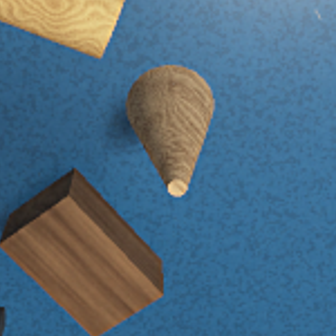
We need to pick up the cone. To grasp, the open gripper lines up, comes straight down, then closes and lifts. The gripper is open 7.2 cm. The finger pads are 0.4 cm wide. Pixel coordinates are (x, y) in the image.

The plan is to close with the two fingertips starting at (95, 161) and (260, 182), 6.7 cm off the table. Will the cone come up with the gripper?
Yes.
